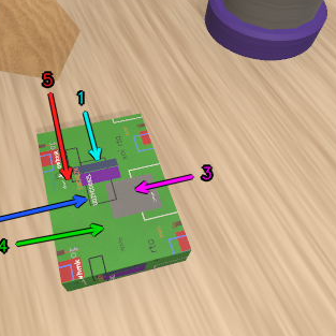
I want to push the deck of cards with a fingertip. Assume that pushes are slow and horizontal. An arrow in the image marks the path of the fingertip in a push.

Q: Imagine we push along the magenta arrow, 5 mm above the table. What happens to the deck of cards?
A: It slides along with almost no turn.
